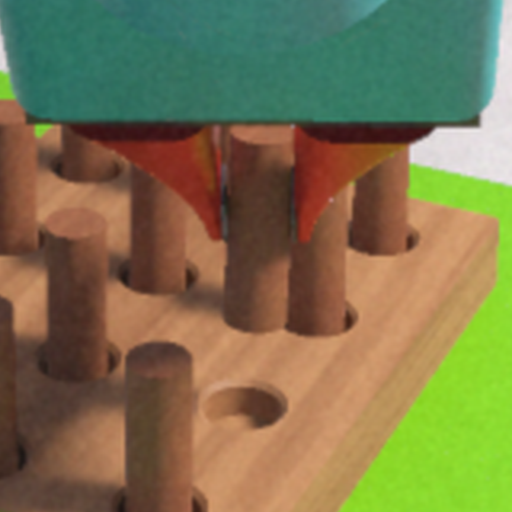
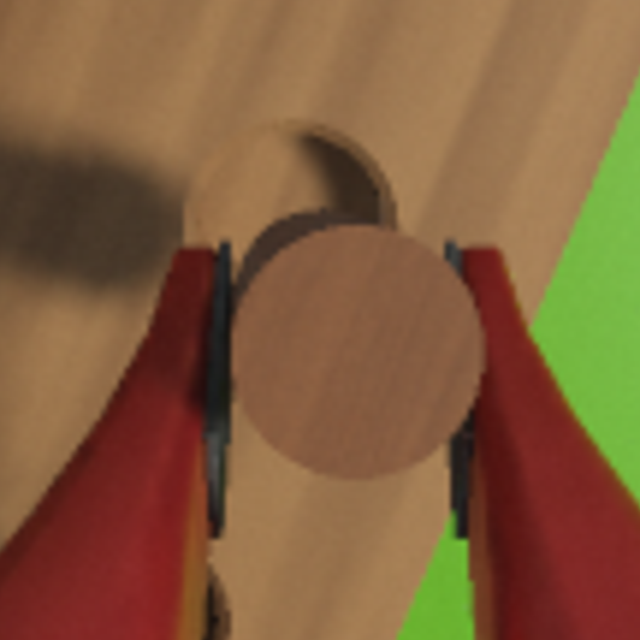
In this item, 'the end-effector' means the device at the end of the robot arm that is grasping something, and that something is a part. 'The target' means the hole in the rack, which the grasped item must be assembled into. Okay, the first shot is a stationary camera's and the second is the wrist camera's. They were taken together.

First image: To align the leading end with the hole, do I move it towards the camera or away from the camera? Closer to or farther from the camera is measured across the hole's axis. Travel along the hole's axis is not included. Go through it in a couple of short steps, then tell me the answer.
Leading end at (254, 319), hole at (242, 404)
Gap along the axis ≈ 24.8 mm
Pushed straight in, it lands at (253, 411)
Its miss has a component of 6.9 px towards the camera
Scale that way ≈ 2.39 px/mm
Offset = 6.9 / 2.39 = 2.9 mm
Answer: Away
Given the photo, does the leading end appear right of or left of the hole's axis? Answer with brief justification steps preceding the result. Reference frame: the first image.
Leading end at (254, 319), hole at (242, 404)
Gap along the axis ≈ 24.8 mm
Pushed straight in, it lands at (253, 411)
Its miss has a component of 10.6 px right
Scale that way ≈ 4.19 px/mm
Offset = 10.6 / 4.19 = 2.5 mm
Answer: Right
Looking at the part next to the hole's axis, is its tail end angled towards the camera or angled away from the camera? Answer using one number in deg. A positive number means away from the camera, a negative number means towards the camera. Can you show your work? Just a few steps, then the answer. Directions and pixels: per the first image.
Leading end at (254, 319)
30 mm back along its center line: (259, 199)
If it were straight, that would be at (255, 204)
The difference has a component of 5.7 px away from the camera
At about 2.1 px/mm, that's 5.7 / 2.1 = 2.7 mm
Its tail end leans asin(2.7 / 30) = 5° that way, so its leading end points towards the camera
Answer: 5
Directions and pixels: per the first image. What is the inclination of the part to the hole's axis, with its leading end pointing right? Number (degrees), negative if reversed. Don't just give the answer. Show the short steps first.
Leading end at (254, 319)
30 mm back along its center line: (259, 199)
If it were straight, that would be at (255, 204)
The difference has a component of 4.3 px right
At about 4.31 px/mm, that's 4.3 / 4.31 = 1.0 mm
Its tail end leans asin(1.0 / 30) = 2° that way, so its leading end points left
Answer: -2
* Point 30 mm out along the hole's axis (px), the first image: (243, 293)
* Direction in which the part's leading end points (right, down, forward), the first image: [-0.03, 0.98, 0.20]
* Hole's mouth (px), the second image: (290, 227)
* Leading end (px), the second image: (320, 294)
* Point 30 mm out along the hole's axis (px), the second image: (290, 271)
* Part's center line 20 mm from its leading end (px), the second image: (332, 313)
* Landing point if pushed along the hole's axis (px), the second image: (316, 254)
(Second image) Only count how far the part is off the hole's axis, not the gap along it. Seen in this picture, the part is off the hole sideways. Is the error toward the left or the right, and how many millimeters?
Toward the right, 2.6 mm
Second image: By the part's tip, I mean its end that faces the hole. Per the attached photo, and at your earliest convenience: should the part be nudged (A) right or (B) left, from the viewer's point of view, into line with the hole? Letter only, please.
B
